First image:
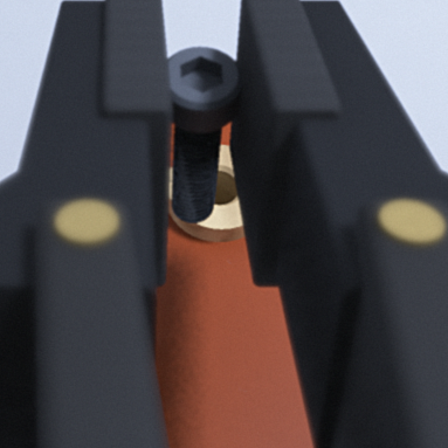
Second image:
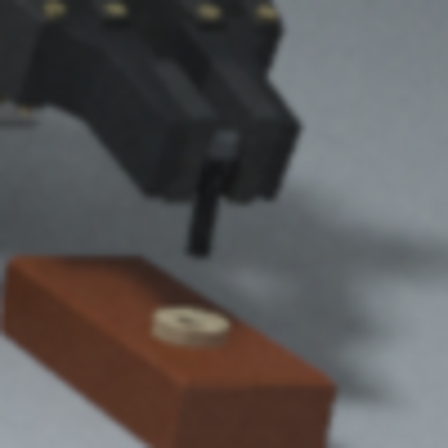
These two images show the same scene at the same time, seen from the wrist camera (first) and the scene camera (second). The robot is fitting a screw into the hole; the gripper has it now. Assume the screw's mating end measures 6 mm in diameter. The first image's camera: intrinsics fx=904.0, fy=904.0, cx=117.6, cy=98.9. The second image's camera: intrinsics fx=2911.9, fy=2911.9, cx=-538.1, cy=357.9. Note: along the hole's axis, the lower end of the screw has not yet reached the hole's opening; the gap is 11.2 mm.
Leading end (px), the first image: [192, 205]
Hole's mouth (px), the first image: [218, 185]
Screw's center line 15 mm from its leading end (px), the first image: [196, 141]
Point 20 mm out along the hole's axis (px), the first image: [230, 101]
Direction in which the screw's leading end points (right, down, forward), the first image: [0.03, 0.62, 0.79]
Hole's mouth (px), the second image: [191, 320]
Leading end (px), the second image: [197, 256]
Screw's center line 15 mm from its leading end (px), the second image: [208, 190]
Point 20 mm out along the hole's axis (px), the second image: [206, 232]
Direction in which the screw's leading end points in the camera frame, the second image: [-0.09, 0.96, 0.28]
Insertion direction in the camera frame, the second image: [-0.07, 0.95, 0.31]
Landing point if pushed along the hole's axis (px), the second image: [189, 304]
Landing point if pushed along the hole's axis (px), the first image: [187, 248]
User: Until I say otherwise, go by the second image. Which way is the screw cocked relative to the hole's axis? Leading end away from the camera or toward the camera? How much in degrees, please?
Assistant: 2° toward
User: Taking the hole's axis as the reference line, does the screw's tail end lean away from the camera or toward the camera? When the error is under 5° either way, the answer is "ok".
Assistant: ok
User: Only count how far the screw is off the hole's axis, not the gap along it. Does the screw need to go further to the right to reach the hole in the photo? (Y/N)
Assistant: Y
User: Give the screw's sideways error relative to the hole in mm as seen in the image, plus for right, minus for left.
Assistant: -1.1 mm
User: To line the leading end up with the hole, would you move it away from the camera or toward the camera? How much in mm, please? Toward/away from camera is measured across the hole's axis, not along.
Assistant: 12.2 mm toward
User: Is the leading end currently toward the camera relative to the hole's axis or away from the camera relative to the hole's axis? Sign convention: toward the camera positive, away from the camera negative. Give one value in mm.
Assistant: -12.2
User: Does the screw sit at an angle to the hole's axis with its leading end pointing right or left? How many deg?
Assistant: 1° left
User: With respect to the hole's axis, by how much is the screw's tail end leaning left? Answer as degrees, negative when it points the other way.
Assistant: -1
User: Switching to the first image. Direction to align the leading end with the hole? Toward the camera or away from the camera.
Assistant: Away
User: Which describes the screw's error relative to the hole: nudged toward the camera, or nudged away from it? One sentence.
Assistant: It's nudged toward the camera.
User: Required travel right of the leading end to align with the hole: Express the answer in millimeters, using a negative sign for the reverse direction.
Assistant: 3.3
